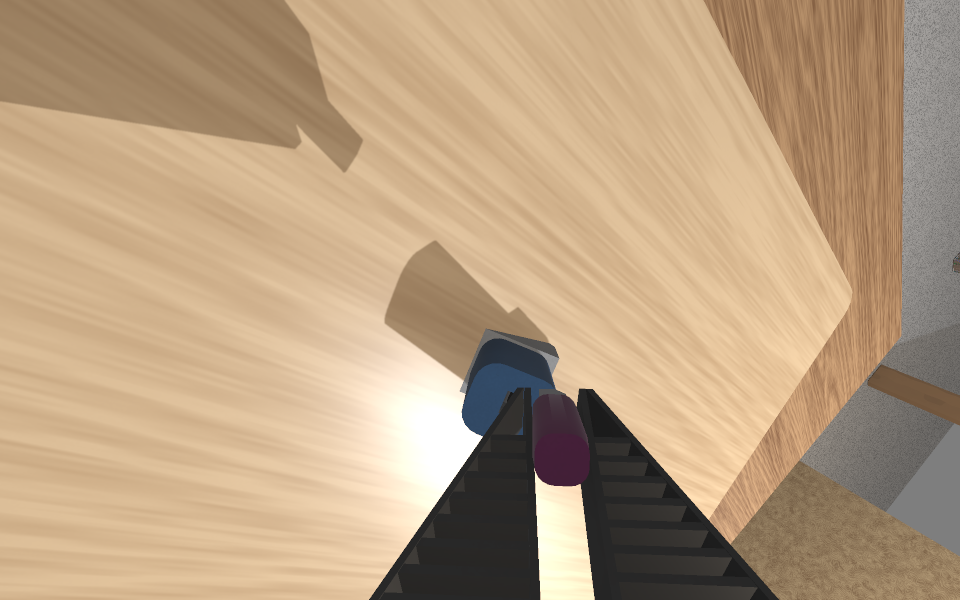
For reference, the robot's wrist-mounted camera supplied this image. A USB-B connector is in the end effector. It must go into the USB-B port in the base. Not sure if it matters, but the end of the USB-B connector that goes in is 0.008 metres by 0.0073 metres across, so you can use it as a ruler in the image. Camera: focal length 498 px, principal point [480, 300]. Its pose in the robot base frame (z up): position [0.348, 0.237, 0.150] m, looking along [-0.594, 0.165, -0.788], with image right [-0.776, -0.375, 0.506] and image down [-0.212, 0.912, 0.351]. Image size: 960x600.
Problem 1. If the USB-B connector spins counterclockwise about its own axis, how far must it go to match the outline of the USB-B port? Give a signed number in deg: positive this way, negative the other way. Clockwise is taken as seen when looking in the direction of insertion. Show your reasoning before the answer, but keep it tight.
Across its tip, its midline runs from [538, 402] to [565, 403]
Matched to the USB-B port, that would run from [539, 398] to [564, 408]
So it's rolled about 22° counterclockwise
Answer: -22

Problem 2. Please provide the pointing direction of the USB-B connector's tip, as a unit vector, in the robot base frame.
[-0.66, 0.10, -0.74]

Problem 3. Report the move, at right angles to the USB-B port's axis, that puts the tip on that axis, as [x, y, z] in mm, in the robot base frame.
[4.1, 14.0, -3.0]

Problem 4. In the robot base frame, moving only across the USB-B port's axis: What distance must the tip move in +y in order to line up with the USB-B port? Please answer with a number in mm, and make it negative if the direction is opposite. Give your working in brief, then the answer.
Move right ≈ -11.5 mm, along [-0.69, -0.51, 0.51]
Move away from the camera ≈ 9.4 mm, along [-0.41, 0.86, 0.30]
y: -11.5 × -0.51 + 9.4 × 0.86 = 13.9 mm
Answer: 13.9

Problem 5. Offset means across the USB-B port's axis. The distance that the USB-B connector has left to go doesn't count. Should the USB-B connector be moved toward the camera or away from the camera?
away from the camera

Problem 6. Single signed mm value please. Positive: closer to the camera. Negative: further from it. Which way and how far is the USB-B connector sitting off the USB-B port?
9.4

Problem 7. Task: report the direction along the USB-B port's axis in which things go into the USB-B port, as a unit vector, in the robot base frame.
[-0.59, 0.00, -0.81]

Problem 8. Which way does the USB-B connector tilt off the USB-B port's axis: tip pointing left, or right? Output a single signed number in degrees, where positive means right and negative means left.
2

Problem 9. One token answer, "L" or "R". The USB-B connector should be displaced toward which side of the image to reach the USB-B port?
L

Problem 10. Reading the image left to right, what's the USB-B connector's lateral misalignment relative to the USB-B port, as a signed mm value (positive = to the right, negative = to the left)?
+11.5 mm

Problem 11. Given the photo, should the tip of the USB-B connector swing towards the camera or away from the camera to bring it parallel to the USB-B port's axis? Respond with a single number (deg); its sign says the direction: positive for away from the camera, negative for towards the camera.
-8

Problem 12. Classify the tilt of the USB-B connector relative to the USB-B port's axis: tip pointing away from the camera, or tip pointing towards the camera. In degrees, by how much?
8° away

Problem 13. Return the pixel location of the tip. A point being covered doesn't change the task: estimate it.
[552, 403]

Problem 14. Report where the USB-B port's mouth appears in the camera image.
[513, 406]

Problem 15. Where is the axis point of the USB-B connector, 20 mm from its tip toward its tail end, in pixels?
[555, 423]

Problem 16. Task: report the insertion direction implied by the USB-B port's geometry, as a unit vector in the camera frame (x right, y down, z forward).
[0.05, -0.16, 0.99]

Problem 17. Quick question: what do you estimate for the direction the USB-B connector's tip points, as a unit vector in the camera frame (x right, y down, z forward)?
[0.10, -0.03, 0.99]

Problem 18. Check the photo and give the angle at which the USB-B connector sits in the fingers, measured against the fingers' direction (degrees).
34

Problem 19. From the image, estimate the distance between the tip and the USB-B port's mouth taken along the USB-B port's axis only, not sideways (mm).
26.0

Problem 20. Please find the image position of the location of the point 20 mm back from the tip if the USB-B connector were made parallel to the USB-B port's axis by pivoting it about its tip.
[560, 434]

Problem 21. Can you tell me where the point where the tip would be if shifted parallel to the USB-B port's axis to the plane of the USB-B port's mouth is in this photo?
[544, 374]
